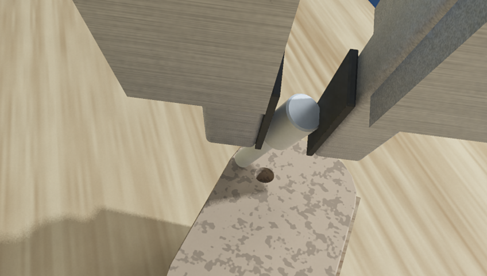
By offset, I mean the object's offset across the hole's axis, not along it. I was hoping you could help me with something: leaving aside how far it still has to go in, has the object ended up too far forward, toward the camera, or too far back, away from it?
back
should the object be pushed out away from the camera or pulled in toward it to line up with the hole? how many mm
pulled in toward the camera, 2 mm
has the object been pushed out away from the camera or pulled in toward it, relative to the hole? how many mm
pushed out away from the camera, 2 mm
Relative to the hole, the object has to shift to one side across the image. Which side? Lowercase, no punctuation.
right
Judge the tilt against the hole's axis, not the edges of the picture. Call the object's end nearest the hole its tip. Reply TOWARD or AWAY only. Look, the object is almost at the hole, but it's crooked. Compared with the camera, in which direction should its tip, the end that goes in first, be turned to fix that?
TOWARD
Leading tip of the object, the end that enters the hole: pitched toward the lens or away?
Away
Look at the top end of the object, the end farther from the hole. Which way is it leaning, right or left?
Right
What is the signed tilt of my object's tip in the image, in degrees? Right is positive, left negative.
-21°
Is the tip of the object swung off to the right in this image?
No.
